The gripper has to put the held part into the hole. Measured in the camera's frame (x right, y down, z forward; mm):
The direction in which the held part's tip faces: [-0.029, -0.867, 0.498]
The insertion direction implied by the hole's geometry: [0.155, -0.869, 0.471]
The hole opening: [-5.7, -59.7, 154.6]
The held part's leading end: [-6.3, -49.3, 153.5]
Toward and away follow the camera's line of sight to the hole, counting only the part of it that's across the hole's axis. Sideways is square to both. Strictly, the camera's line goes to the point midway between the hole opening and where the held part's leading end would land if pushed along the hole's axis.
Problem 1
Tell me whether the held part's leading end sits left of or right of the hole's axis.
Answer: right

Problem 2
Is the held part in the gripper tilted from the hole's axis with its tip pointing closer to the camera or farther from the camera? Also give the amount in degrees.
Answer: 3.7 degrees farther

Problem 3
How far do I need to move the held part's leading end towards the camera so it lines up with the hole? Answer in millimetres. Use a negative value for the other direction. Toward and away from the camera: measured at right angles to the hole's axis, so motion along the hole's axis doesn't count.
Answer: 3.7

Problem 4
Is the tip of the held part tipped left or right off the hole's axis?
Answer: left
